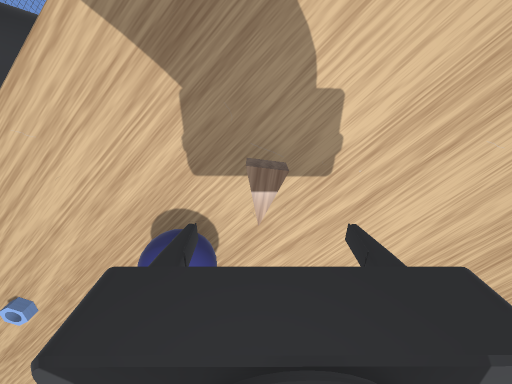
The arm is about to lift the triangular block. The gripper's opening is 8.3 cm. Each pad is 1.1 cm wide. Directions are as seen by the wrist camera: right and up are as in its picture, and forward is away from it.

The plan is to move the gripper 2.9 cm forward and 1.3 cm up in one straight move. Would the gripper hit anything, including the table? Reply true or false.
false

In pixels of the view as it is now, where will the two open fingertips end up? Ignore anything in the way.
(208, 204) and (329, 204)
